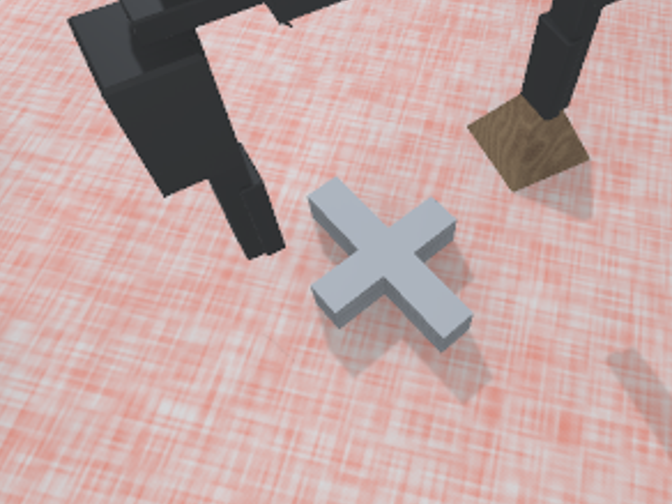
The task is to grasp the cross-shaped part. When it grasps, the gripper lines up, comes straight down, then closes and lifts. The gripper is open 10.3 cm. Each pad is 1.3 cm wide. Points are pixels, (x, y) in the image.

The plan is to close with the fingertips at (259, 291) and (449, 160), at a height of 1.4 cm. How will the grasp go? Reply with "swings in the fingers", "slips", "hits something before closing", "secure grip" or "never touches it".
secure grip
